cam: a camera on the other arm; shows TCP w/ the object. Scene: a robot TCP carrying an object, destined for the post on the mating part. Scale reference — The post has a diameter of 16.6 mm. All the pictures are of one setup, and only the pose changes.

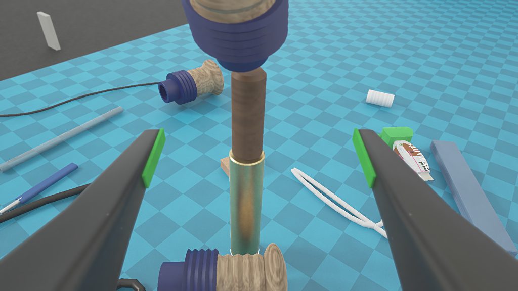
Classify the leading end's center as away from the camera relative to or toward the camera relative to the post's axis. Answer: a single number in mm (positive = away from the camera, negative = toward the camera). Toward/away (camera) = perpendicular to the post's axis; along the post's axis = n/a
-1.4
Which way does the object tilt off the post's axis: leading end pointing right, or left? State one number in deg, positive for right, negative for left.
+6
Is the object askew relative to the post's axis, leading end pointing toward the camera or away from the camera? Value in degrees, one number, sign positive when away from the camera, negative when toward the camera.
+27
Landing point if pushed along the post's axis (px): (242, 71)

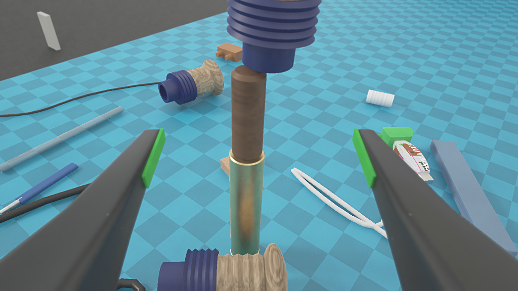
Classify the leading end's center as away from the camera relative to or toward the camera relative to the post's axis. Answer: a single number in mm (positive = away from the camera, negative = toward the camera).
+5.1
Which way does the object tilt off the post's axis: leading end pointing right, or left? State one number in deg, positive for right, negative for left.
-2
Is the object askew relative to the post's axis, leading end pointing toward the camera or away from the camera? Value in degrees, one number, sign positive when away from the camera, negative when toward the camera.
+1
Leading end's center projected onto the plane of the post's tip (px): (267, 66)

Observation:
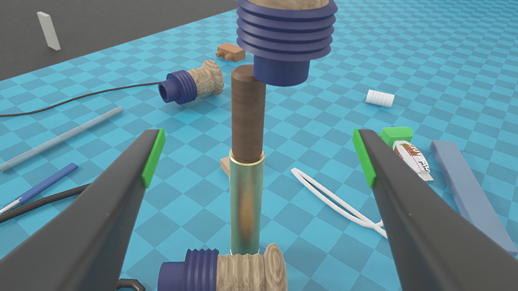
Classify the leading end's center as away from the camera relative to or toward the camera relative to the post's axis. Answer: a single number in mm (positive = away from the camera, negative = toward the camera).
-6.7
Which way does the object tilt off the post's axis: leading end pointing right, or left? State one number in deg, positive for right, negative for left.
0
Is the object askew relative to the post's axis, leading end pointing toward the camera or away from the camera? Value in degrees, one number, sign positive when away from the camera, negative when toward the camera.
0
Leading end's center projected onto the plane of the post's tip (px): (280, 78)

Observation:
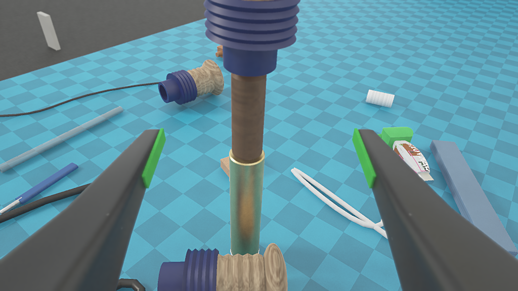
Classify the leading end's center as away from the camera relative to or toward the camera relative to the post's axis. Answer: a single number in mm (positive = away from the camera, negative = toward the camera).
-0.2
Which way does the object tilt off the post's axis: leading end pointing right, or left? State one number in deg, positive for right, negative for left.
0
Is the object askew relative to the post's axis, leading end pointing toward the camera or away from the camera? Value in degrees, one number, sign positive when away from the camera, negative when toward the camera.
0
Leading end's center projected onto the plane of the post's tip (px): (249, 70)

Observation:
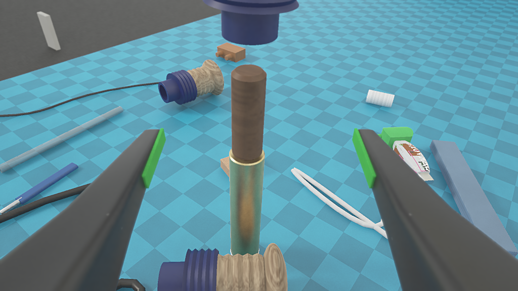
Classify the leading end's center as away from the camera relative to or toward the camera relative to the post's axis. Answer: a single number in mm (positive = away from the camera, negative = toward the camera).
0.0
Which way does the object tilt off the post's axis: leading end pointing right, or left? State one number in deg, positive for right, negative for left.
0
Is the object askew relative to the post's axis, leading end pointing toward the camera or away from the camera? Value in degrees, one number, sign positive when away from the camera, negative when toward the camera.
0
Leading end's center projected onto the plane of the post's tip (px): (249, 70)

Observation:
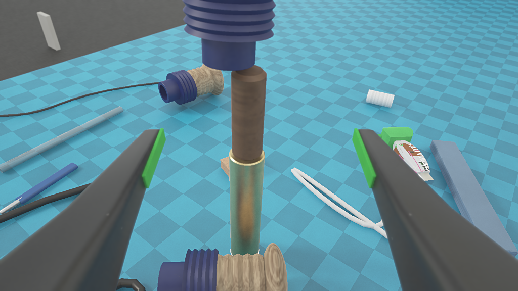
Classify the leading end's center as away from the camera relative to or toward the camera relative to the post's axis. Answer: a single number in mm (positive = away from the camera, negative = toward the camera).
+2.2
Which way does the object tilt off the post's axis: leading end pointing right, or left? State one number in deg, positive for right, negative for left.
-1
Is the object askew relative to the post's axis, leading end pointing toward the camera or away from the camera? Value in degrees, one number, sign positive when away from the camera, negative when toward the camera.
-5
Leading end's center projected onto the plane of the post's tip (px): (228, 67)

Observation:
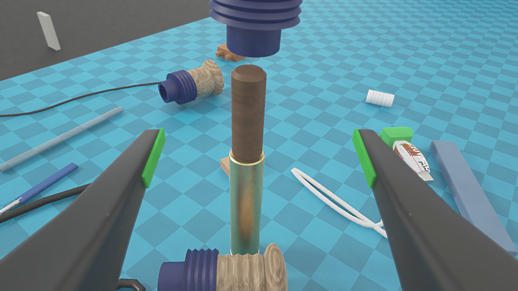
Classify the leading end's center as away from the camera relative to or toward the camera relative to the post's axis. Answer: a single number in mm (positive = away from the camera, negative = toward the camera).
+4.9
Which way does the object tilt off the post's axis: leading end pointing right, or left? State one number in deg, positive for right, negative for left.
-1
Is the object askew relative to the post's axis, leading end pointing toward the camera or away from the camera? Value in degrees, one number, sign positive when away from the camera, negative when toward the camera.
0
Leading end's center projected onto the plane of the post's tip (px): (252, 65)

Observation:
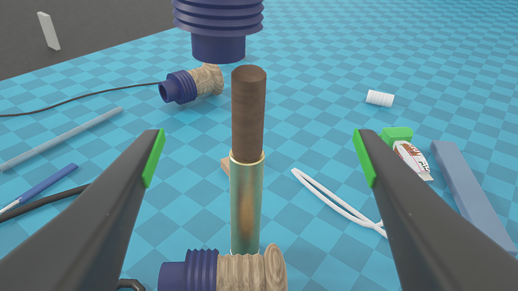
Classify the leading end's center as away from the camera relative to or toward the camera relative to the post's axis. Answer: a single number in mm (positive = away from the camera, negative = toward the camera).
+4.9
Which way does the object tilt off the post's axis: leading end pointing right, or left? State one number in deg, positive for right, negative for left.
-1
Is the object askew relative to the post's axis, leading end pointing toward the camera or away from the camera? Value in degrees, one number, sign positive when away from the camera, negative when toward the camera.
-2
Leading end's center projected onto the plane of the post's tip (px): (219, 65)
